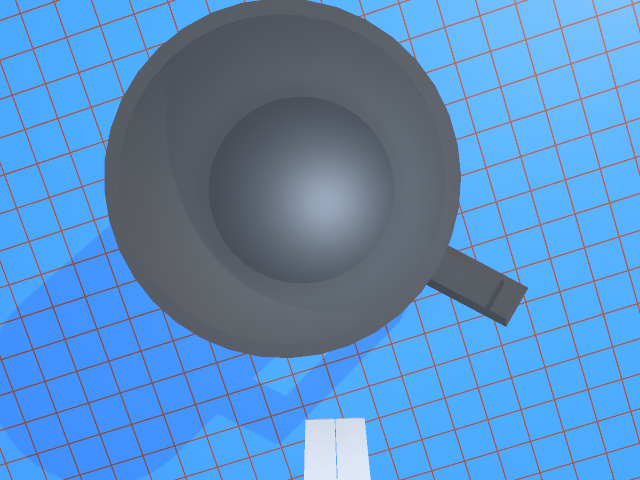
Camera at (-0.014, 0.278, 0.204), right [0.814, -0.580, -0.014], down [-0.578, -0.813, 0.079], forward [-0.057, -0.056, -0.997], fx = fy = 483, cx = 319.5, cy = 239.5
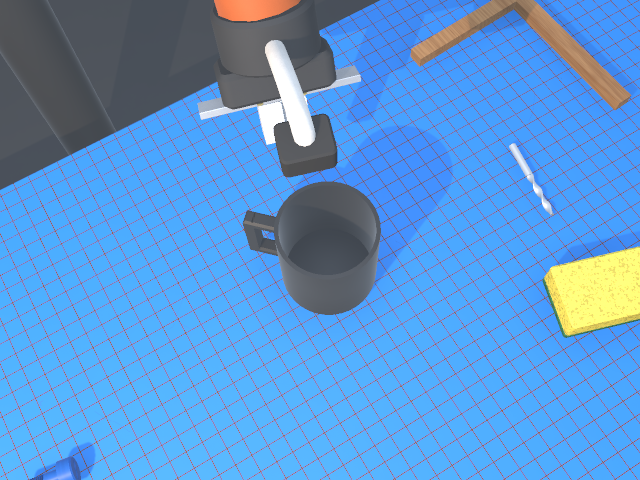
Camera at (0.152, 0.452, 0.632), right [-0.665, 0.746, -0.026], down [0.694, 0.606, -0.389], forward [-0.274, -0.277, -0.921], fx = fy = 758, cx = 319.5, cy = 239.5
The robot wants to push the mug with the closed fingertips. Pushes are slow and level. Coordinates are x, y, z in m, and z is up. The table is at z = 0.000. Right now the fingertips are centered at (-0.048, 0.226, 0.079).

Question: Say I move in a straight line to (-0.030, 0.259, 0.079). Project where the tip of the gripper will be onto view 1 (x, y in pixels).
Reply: (320, 296)

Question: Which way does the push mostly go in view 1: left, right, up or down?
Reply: up

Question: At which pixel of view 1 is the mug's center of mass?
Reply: (311, 197)

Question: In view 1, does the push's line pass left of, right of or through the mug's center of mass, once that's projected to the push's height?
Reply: Through it

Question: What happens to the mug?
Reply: It slides along with almost no turn.

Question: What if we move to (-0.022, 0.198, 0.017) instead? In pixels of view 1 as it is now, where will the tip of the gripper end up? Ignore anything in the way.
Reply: (428, 377)

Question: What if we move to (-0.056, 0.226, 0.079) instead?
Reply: (311, 449)

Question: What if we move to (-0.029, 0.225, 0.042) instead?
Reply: (381, 353)

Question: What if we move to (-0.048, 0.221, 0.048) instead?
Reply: (342, 399)

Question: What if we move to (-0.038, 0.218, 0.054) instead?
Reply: (374, 396)

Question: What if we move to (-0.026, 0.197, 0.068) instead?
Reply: (454, 451)

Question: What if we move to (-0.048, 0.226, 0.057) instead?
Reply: (334, 399)

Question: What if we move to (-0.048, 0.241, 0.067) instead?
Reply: (305, 373)
